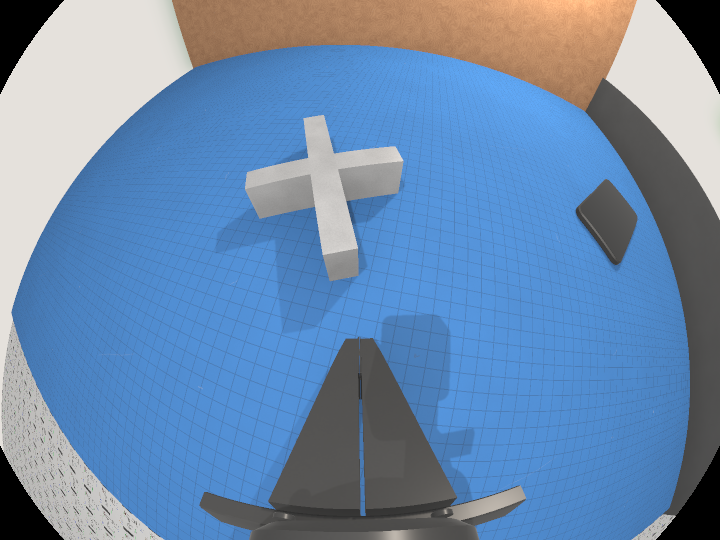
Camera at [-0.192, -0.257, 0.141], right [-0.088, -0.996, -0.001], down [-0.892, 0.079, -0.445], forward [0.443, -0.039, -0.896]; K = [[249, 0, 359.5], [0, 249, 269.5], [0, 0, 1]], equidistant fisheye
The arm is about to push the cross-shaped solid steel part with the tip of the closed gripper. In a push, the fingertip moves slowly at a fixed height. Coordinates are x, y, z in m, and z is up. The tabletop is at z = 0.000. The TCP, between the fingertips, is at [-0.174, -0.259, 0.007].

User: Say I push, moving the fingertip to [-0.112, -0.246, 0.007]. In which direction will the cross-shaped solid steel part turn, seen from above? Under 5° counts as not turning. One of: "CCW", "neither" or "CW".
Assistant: neither
